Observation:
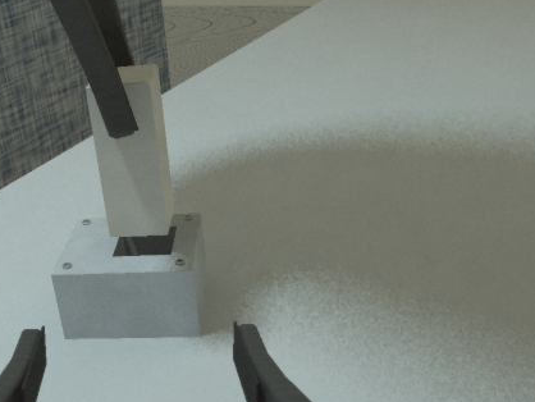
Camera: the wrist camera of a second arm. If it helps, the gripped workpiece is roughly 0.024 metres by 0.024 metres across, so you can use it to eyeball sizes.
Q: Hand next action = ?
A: It's lined up and straight, so push it straight in.
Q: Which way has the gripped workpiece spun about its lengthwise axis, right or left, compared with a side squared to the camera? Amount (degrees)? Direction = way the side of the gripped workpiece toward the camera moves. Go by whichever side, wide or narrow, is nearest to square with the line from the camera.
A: left, 12 degrees
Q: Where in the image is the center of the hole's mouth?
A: (145, 240)
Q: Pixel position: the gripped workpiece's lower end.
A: (143, 223)
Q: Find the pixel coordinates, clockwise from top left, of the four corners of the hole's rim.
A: (122, 228), (176, 226), (171, 254), (112, 256)
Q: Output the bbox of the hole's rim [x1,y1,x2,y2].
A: [112, 226, 176, 256]
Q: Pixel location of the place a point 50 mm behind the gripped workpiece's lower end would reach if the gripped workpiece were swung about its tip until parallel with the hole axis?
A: (127, 109)
